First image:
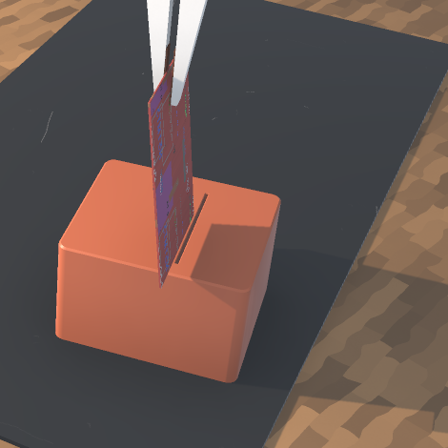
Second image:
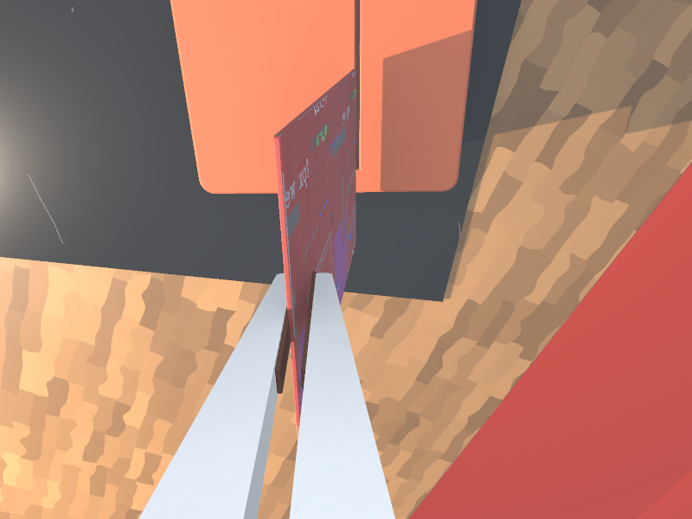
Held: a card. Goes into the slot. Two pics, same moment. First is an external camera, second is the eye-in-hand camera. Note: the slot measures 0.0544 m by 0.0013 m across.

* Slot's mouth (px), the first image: [192, 226]
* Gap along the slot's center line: 0.0044 m
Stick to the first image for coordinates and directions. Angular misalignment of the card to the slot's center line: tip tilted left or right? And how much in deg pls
7° right
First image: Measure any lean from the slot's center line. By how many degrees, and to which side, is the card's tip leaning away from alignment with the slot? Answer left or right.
7 degrees, right
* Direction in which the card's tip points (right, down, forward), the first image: [0.10, 0.85, 0.52]
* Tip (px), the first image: [177, 249]
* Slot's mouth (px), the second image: [357, 78]
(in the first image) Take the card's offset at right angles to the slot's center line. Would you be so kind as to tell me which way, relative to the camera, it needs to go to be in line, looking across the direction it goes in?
Away from the camera
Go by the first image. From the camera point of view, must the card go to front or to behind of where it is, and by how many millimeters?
To behind, 23.4 mm
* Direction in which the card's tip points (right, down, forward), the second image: [0.12, -0.46, 0.88]
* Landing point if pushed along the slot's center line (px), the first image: [176, 258]
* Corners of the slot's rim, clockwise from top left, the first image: [205, 194], [208, 194], [178, 262], [175, 261]
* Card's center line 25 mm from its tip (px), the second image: [344, 189]
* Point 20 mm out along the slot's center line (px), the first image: [196, 189]
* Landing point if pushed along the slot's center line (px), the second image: [354, 159]
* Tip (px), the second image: [354, 163]
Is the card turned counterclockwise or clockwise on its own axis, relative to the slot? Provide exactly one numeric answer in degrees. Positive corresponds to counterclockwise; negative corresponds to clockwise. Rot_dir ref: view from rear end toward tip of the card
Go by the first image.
0
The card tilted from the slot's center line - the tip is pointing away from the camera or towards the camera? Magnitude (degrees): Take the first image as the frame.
2° towards
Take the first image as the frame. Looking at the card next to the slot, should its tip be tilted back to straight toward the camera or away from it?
Its tip should be tilted back away from the camera.
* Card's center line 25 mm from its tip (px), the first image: [174, 200]
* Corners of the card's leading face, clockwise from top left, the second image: [353, 74], [356, 74], [355, 238], [353, 238]
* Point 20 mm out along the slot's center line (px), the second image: [360, 87]
